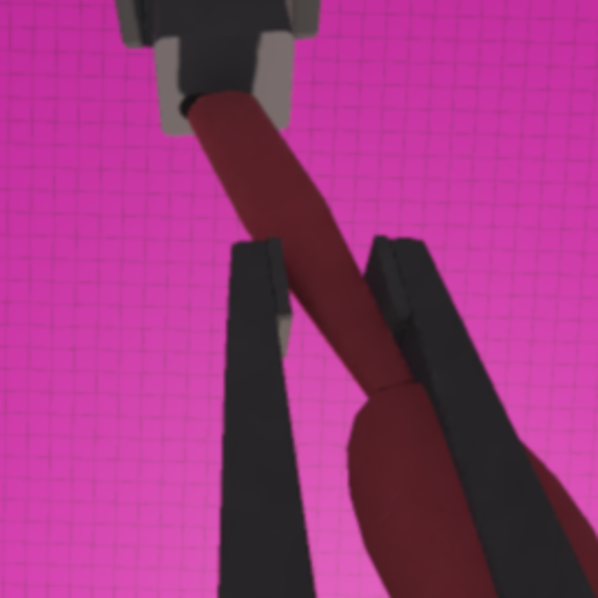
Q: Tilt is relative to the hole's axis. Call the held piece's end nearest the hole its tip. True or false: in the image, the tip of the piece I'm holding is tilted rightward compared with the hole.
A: False

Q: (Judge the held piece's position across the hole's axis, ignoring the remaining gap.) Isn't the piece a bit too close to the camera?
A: Yes

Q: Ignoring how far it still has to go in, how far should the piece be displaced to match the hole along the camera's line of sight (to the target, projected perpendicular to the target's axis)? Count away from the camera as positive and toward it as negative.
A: +3 mm

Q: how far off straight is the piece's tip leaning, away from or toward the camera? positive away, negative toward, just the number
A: +4°

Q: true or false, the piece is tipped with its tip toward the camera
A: false
